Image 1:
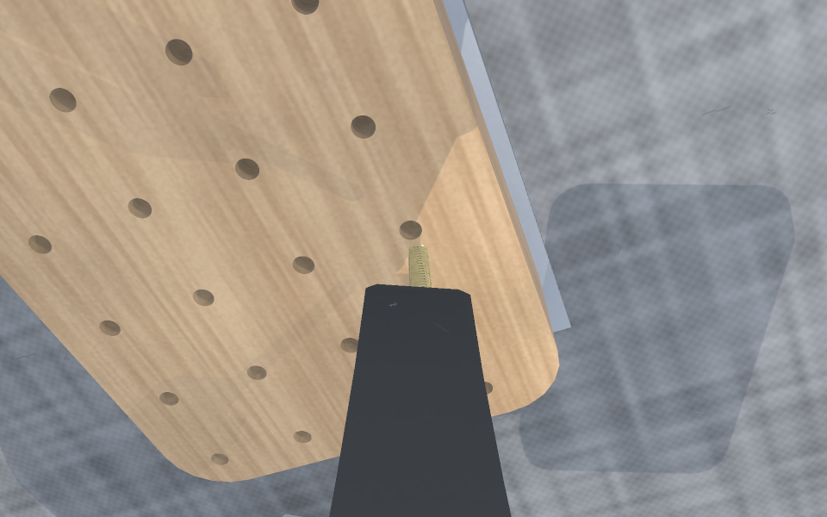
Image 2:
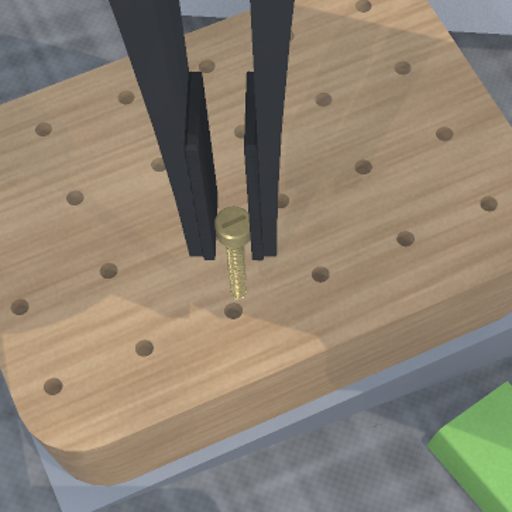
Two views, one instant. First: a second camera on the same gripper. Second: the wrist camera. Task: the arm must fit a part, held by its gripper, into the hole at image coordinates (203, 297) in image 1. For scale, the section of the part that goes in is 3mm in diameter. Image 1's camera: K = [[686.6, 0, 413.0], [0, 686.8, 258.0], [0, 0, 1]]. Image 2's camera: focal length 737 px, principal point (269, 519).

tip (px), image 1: (418, 252)
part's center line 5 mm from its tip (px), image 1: (419, 272)
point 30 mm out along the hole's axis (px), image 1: (144, 443)
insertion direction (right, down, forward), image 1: [0.00, -0.57, 0.82]
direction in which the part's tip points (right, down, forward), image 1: [-0.03, -0.55, 0.83]
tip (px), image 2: (238, 292)
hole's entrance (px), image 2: (159, 164)
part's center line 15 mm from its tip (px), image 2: (235, 242)
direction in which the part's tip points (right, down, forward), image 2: [0.00, 0.23, 0.97]
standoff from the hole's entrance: 7.9 mm
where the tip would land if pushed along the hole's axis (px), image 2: (241, 315)
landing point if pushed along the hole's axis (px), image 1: (417, 222)
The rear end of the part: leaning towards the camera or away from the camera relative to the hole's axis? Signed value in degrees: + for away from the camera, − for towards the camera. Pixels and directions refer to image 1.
-2
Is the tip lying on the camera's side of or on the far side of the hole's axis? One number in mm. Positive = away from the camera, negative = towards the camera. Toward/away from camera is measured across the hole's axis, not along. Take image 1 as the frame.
-23.1
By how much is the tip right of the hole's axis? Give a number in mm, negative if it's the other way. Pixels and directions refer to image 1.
30.1
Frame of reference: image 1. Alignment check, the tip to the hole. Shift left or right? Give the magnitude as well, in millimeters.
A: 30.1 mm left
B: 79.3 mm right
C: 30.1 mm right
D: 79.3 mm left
A
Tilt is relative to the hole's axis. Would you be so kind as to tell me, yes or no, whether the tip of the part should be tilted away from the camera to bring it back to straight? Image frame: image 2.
No
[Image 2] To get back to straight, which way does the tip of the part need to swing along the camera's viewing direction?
Toward the camera
